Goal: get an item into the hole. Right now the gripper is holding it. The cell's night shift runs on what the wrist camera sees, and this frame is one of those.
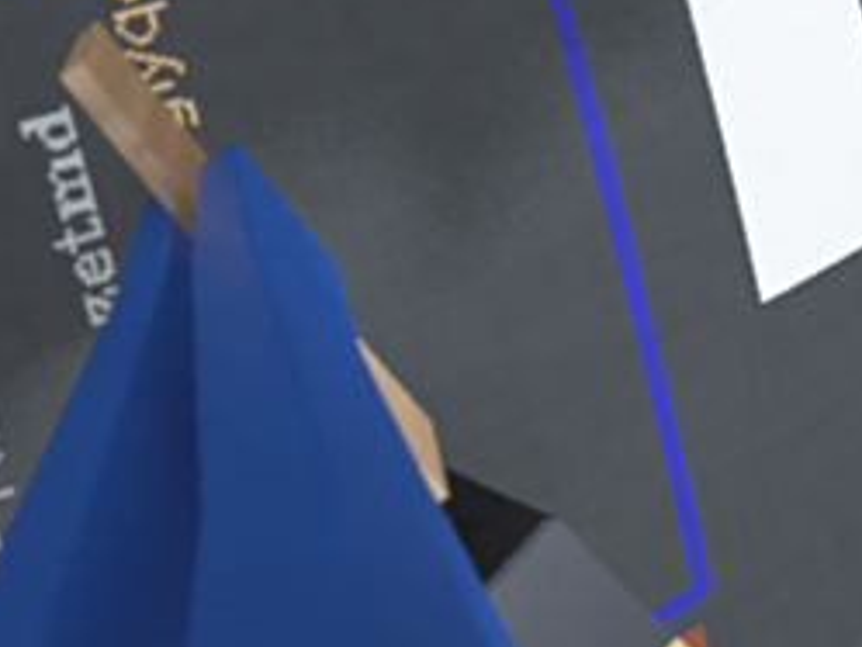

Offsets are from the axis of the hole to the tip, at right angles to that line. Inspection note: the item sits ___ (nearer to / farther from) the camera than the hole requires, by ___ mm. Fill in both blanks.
Nearer to, 7 mm
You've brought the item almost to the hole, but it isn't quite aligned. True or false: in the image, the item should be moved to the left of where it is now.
True
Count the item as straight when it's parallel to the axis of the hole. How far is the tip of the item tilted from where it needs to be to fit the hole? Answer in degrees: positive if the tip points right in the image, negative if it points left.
-2°
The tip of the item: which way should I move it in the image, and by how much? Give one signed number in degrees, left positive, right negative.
-2°
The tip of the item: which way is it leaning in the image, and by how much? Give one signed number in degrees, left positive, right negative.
2°
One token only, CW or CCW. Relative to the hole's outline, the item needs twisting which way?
CCW
